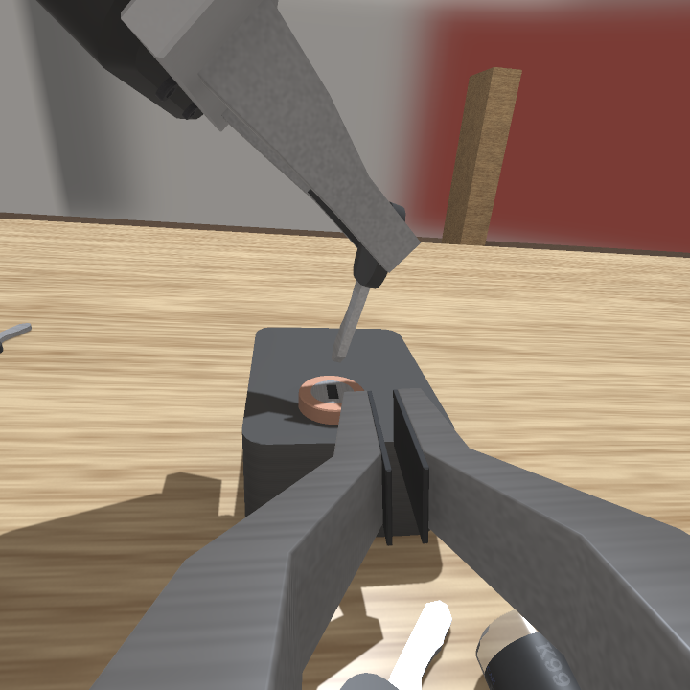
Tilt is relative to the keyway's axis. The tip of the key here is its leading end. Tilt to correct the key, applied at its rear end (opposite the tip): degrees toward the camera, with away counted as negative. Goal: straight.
7°

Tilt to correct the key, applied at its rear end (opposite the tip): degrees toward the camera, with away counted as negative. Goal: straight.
7°

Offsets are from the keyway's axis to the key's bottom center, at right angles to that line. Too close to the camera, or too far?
Too far.

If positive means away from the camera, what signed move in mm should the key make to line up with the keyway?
-3.8 mm

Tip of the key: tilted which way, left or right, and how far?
14° to the left

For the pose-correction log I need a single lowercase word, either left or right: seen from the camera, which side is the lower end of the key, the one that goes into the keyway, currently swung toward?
left
